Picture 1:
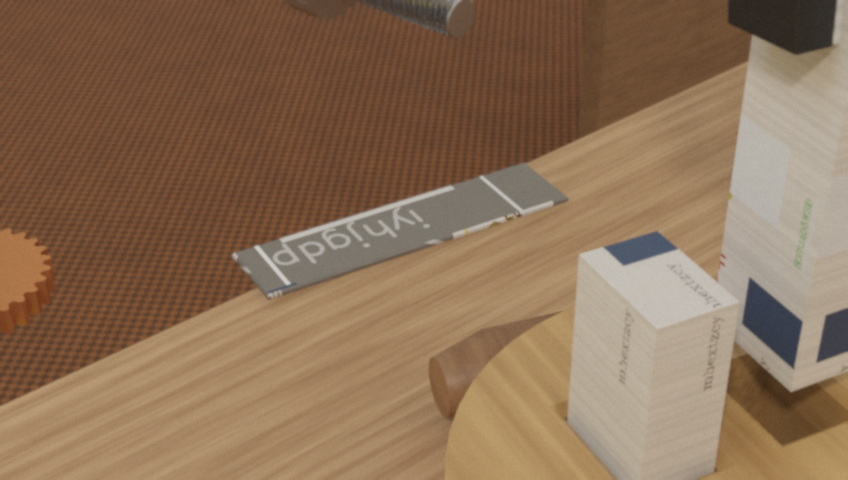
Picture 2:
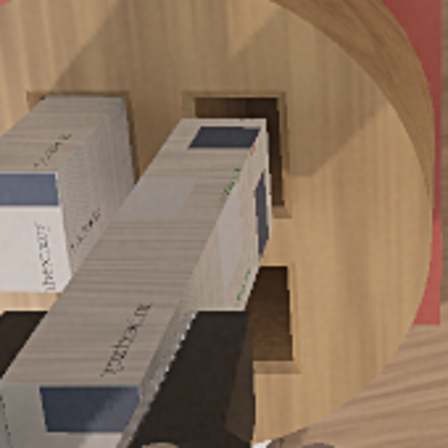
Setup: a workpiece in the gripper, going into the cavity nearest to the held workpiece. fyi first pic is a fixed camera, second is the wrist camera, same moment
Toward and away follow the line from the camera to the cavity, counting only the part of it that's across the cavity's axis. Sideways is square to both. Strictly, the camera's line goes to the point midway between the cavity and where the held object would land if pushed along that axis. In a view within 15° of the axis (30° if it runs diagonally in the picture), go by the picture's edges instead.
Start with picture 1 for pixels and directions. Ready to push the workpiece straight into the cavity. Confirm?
Yes. It's lined up and straight, so guide it straight in.
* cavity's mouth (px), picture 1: (778, 384)
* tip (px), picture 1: (784, 343)
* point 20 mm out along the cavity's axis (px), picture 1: (794, 297)
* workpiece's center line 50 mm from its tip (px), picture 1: (829, 99)
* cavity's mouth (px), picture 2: (238, 156)
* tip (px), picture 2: (228, 173)
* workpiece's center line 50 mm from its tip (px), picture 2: (160, 309)
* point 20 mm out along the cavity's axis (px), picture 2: (217, 198)
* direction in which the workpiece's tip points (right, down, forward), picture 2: [0.01, -0.36, 0.93]
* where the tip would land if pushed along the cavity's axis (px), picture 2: (238, 154)
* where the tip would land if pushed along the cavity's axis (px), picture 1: (777, 383)
